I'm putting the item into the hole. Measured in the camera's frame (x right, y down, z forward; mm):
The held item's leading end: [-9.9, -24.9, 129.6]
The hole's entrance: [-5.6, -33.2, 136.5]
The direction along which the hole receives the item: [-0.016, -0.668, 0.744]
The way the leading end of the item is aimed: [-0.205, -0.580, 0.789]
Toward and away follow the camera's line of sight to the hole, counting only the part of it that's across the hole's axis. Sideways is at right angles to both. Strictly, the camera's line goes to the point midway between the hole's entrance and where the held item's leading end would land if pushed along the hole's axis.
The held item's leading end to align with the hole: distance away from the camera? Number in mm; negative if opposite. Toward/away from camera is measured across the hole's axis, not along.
-2.0

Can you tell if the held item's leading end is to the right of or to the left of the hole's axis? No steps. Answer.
left

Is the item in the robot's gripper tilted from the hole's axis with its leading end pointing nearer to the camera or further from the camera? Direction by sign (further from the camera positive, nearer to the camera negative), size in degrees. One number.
6

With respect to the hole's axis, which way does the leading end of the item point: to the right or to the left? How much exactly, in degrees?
10° left
